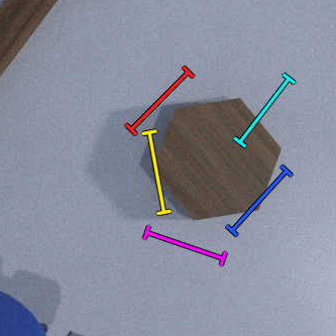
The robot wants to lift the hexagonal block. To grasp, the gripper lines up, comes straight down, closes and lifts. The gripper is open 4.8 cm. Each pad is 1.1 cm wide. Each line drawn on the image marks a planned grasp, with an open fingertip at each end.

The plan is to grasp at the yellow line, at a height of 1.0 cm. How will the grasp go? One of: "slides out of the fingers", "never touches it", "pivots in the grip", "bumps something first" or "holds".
slides out of the fingers
